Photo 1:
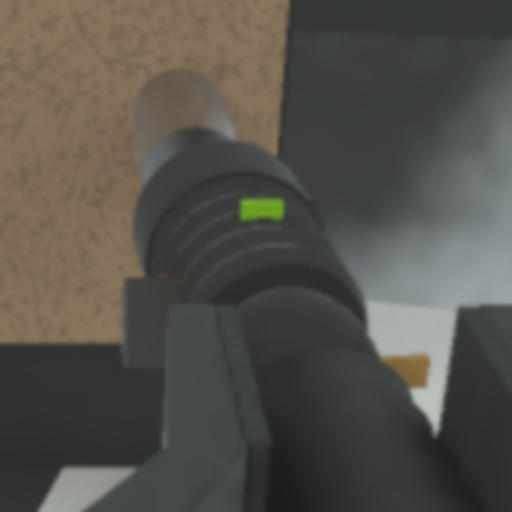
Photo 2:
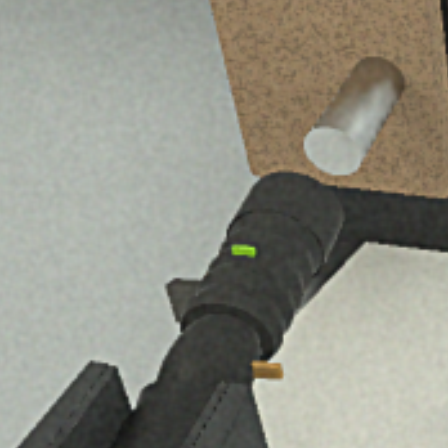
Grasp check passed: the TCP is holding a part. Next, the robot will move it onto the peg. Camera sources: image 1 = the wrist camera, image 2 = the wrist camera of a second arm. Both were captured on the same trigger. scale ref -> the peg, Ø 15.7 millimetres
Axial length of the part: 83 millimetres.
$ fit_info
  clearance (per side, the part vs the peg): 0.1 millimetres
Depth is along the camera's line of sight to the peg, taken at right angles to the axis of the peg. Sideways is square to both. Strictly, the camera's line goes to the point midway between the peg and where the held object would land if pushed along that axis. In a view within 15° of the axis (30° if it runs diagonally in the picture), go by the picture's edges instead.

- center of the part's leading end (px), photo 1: [217, 222]
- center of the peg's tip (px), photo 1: [194, 178]
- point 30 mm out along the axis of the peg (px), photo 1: [214, 258]
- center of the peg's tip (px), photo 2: [332, 151]
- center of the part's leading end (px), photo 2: [296, 207]
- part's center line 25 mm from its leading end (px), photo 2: [252, 290]
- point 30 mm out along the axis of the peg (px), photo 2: [278, 237]
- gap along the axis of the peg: 22 mm
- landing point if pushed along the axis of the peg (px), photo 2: [335, 146]
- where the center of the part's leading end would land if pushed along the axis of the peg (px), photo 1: [202, 167]

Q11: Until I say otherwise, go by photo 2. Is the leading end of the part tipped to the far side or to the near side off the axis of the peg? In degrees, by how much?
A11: far side, 2.6°

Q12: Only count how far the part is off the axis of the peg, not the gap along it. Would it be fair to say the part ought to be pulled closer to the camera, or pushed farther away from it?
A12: pushed

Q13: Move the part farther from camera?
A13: Yes

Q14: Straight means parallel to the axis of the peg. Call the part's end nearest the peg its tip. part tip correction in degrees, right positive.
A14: 3.5

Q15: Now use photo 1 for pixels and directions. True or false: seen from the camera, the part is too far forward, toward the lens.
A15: True
